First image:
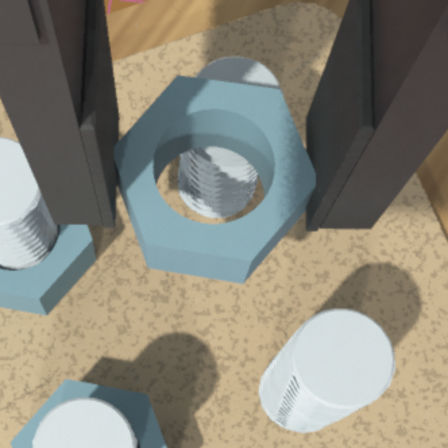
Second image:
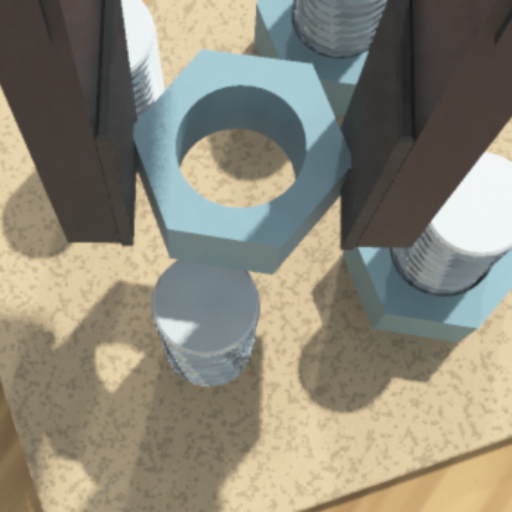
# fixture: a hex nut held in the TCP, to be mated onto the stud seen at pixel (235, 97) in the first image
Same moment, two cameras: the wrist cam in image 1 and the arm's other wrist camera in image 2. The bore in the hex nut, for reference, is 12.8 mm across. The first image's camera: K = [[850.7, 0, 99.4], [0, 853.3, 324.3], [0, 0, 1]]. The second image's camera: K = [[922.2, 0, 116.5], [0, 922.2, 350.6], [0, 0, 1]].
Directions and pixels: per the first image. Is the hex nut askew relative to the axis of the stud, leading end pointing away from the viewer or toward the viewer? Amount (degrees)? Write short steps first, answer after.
Leading end at (209, 198)
10 mm back along its center line: (213, 166)
If it were straight, that would be at (216, 163)
The difference has a component of 3.0 px toward the viewer
At about 8.85 px/mm, that's 3.0 / 8.85 = 0.3 mm
Its top leans asin(0.3 / 10) = 2° that way, so its leading end points away from the viewer
So: away, 2 deg
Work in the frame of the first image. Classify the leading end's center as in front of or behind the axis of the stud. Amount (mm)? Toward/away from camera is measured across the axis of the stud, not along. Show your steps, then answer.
The first image: leading end at (209, 198), stud at (235, 97)
The second image: leading end at (235, 183), stud at (205, 302)
Let g be the gap along the axis, d the offset away from the first image's camera, and s the offset to the right in the first image
s ≈ -0.5 mm
In the first image it looks -11.6 mm out along the axis: 0.47 g + 0.88 d = -11.6
In the second image it looks 12.6 mm out along the axis: 0.22 g - 0.94 d + 0.28 s = 12.6
Solving: g = 0.5 mm, d = -13.4 mm
So: in front, 13.4 mm
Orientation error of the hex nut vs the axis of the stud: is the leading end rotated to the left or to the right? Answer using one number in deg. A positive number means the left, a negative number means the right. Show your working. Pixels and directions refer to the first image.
Leading end at (209, 198)
10 mm back along its center line: (213, 166)
If it were straight, that would be at (216, 163)
The difference has a component of 2.3 px to the left
At about 9.47 px/mm, that's 2.3 / 9.47 = 0.2 mm
Its top leans asin(0.2 / 10) = 1° that way, so its leading end points to the right
So: -1
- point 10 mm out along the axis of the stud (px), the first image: (245, 54)
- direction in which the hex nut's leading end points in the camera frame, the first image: [0.08, 0.19, 0.98]
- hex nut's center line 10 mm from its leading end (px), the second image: (240, 146)
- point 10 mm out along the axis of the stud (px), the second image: (203, 280)
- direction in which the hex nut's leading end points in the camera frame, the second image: [0.08, 0.19, 0.98]
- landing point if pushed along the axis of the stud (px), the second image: (235, 185)
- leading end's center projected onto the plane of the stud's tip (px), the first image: (208, 200)
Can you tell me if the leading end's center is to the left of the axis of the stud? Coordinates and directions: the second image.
no
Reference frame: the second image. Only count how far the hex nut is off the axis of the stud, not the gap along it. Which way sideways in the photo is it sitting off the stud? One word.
right
